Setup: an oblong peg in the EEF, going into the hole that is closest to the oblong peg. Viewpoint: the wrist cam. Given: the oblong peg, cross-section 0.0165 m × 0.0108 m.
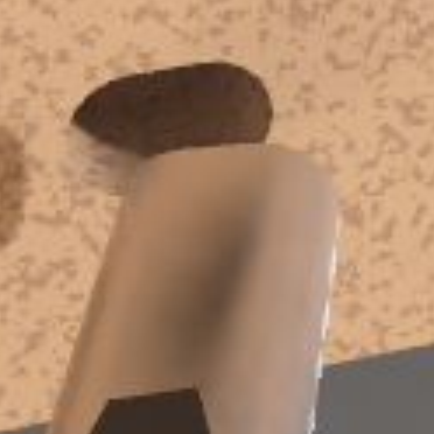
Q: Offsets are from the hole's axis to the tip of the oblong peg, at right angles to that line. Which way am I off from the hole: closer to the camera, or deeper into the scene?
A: Deeper into the scene.
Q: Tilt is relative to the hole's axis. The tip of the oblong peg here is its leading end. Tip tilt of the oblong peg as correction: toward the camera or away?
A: As correction, the tip should be tilted 10° toward the camera.
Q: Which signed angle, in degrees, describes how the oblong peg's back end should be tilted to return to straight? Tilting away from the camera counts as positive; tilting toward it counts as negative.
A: +10°
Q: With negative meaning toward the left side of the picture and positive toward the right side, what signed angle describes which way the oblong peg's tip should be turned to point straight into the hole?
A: -20°
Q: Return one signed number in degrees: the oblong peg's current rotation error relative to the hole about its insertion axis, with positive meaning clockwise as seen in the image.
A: -8
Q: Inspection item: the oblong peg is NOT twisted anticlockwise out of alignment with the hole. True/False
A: False
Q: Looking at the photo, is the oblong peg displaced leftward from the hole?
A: No
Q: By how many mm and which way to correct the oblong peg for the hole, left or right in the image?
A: 1.8 mm left
